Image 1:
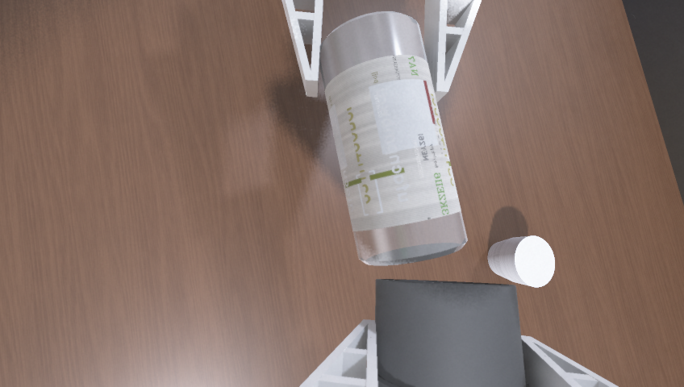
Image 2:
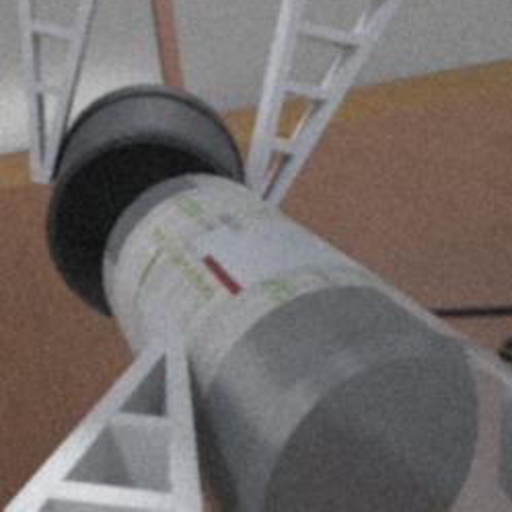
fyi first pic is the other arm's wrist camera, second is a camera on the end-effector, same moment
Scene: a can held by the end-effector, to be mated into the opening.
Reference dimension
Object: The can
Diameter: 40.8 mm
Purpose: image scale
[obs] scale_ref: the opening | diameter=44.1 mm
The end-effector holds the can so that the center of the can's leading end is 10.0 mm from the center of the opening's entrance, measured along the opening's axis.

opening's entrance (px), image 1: (441, 281)
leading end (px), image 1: (412, 253)
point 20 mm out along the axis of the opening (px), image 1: (439, 227)
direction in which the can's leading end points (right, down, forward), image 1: [0.20, 0.98, -0.07]
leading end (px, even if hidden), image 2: (192, 264)
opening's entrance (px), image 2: (147, 232)
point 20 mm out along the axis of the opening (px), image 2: (146, 275)
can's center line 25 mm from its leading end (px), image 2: (232, 309)
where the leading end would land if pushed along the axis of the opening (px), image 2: (190, 243)
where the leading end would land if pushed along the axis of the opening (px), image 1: (412, 280)
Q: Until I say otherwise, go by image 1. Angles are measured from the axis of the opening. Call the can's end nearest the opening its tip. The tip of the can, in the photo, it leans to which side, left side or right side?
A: right
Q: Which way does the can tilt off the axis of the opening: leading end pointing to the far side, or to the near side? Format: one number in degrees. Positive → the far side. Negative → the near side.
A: 14
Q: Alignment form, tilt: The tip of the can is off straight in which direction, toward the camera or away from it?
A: The tip is off straight by 14° away from the camera.
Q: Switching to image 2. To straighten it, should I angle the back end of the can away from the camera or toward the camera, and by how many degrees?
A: Away from the camera, 8 degrees
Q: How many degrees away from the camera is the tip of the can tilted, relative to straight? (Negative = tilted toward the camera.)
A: 8°
